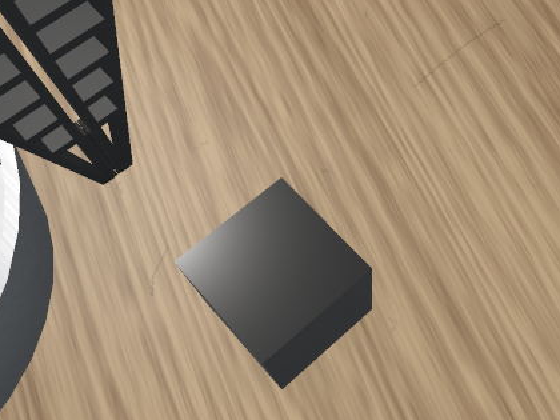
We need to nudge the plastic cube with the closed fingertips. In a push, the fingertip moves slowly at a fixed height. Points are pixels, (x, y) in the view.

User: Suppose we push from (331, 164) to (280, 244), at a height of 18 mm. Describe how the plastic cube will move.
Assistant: It slides, and turns counterclockwise by about 20° (seen from above).
